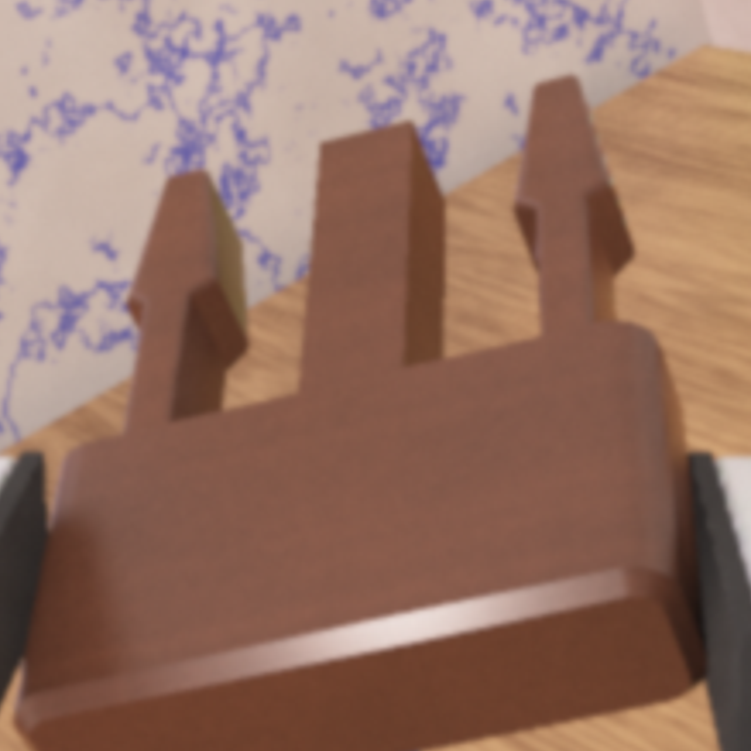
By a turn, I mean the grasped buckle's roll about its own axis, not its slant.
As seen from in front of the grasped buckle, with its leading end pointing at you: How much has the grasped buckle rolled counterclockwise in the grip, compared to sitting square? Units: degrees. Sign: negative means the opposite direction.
-17
